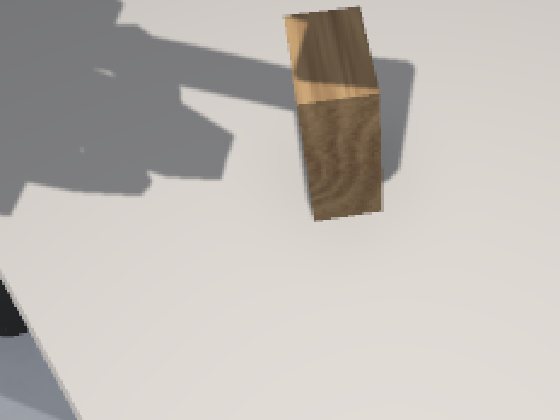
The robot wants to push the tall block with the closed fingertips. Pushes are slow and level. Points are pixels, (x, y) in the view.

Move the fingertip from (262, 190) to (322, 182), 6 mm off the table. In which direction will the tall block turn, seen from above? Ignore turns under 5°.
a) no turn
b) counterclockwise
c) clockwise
b
